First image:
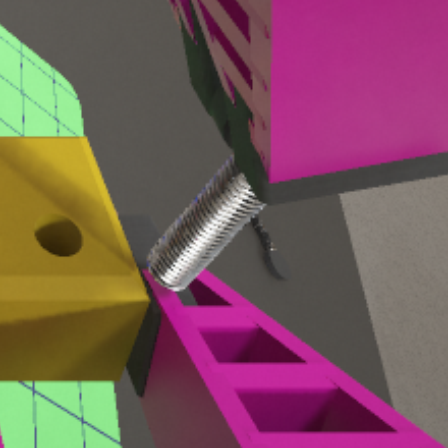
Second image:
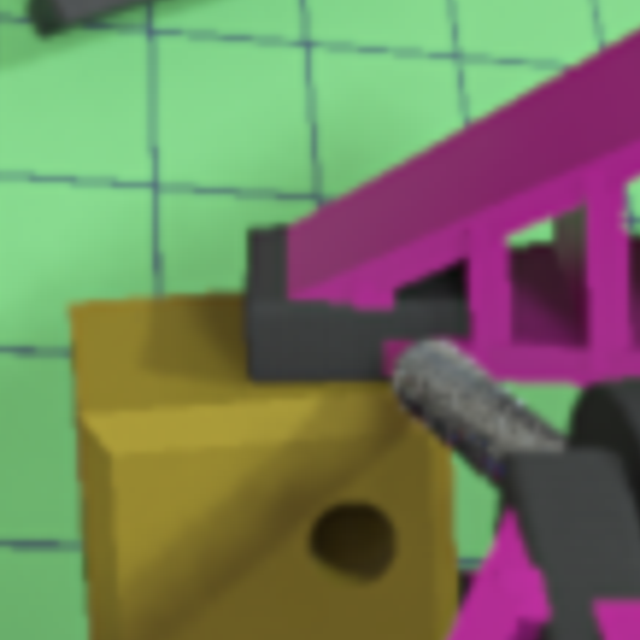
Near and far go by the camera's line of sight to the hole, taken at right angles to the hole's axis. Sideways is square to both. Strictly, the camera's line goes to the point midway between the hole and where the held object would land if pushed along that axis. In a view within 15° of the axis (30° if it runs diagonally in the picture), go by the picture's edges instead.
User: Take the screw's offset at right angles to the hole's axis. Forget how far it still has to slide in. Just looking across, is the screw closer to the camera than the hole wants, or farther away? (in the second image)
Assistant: closer

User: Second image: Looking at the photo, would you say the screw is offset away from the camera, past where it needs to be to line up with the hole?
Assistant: No

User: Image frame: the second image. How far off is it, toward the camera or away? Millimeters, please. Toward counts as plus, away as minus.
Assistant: +11 mm

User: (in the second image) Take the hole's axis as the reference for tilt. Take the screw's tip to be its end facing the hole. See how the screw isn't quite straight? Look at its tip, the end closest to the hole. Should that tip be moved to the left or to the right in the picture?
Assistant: Right

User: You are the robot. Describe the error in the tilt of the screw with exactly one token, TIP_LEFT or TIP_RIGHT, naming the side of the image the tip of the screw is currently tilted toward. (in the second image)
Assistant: TIP_LEFT

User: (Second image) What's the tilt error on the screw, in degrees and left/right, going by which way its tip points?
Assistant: 10° left

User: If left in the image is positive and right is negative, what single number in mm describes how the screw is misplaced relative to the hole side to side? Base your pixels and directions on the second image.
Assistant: -10 mm

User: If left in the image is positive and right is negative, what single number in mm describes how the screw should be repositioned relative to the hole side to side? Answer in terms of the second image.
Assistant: +10 mm

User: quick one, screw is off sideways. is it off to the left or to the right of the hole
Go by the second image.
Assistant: to the right

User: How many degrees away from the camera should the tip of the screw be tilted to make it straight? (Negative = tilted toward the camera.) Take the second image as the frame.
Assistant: -5°

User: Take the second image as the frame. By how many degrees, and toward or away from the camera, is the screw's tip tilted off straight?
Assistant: 5 degrees, away from the camera.
